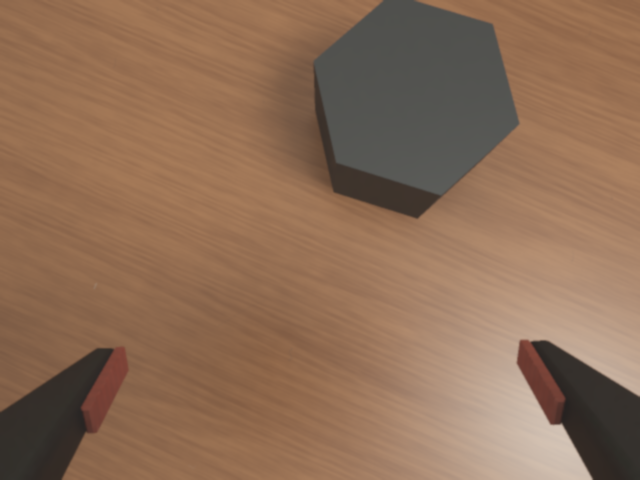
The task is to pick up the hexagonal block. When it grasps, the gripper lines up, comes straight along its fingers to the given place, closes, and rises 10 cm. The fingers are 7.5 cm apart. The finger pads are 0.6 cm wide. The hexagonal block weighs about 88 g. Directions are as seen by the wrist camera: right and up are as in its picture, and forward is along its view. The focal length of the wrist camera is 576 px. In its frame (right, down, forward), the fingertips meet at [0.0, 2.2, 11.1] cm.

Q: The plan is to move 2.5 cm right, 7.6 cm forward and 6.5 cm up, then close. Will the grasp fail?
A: No.

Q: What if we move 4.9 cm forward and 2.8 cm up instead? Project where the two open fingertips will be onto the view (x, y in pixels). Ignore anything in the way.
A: [186, 222] and [456, 217]

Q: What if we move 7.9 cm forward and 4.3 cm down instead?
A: [207, 437] and [434, 433]
